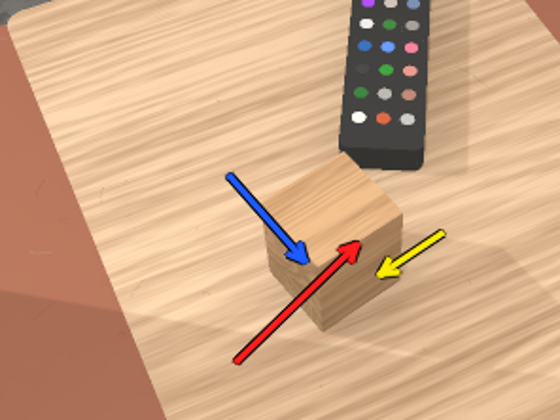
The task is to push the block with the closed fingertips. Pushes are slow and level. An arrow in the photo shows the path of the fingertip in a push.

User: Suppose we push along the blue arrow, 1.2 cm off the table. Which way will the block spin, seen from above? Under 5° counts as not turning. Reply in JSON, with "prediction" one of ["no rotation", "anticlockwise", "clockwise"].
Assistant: {"prediction": "anticlockwise"}
